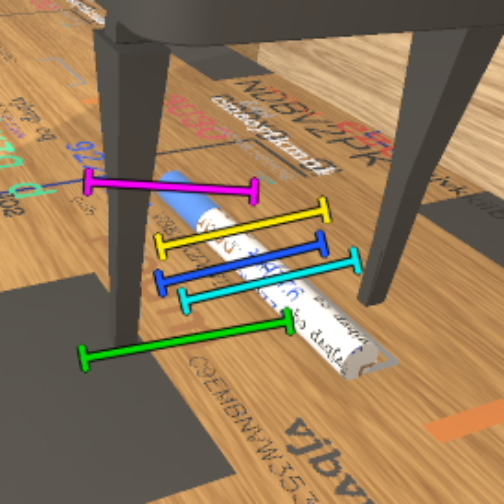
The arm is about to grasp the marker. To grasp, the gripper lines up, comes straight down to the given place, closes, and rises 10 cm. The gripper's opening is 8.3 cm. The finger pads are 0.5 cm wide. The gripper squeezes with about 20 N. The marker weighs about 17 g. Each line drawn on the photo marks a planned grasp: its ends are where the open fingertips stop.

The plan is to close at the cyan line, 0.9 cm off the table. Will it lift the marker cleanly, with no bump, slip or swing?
Yes.
